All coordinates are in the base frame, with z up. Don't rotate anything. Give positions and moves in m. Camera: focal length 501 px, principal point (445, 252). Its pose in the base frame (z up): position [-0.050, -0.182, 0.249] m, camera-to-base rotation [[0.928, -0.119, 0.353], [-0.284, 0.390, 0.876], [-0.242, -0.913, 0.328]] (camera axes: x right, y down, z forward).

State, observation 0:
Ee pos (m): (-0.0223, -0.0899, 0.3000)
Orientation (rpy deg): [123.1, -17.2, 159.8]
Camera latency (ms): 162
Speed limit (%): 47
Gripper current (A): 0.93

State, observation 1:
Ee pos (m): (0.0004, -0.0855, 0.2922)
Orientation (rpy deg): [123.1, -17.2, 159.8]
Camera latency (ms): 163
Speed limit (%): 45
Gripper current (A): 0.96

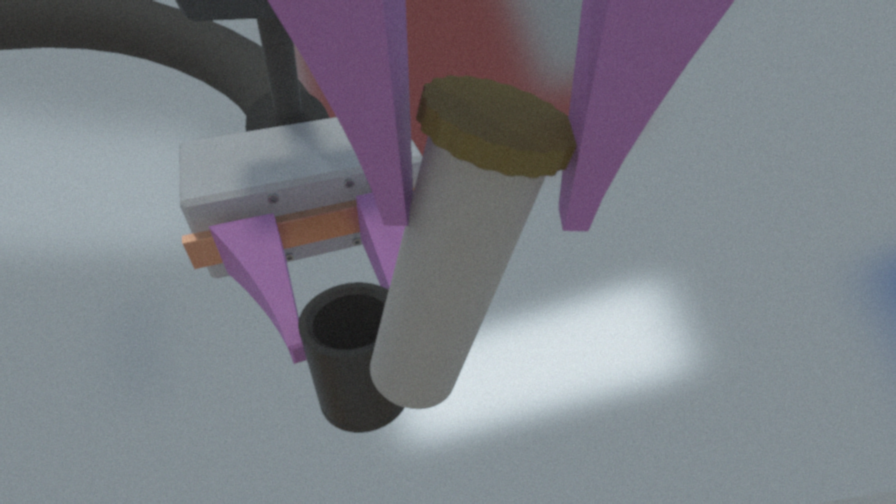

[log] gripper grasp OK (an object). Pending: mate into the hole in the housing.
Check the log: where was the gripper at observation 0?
(-0.0223, -0.0899, 0.3000)

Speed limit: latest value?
45%
